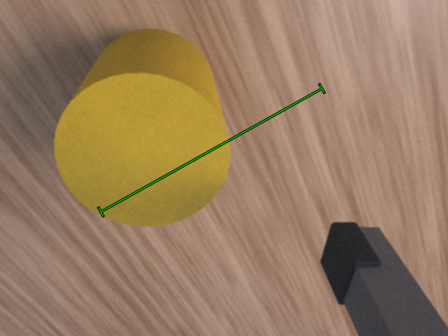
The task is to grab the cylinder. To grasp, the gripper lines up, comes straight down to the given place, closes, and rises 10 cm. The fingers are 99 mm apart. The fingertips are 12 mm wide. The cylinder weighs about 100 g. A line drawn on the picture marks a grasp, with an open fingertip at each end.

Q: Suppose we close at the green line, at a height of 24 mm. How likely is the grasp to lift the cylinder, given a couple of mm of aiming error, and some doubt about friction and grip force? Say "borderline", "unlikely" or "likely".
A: unlikely
